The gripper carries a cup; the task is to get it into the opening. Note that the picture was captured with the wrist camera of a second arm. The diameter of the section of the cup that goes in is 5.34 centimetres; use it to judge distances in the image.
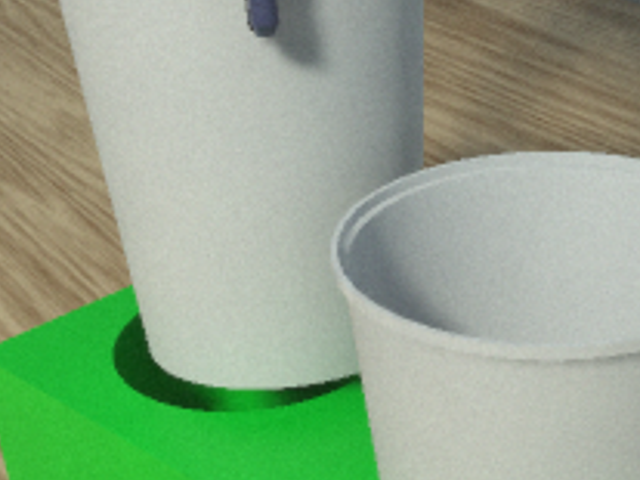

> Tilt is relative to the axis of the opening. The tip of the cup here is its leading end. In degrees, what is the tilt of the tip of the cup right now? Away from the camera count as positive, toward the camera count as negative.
-6°

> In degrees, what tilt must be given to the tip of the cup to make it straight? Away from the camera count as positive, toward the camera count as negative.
+6°

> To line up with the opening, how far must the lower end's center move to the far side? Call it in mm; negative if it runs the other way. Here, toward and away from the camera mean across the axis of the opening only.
4.0

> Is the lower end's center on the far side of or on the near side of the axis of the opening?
Near side

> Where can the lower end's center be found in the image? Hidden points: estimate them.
x=287, y=329

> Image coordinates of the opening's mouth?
x=255, y=336

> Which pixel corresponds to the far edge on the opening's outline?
x=249, y=274

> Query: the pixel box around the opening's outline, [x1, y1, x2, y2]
[112, 272, 393, 412]

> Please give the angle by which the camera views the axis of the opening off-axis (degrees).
61

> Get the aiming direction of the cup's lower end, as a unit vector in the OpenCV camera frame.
[0.03, 0.90, 0.43]

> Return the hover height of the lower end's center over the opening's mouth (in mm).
2.9

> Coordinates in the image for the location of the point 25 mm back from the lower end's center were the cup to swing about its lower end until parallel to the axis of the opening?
x=274, y=214

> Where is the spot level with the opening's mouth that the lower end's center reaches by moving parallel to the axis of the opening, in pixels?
x=289, y=342
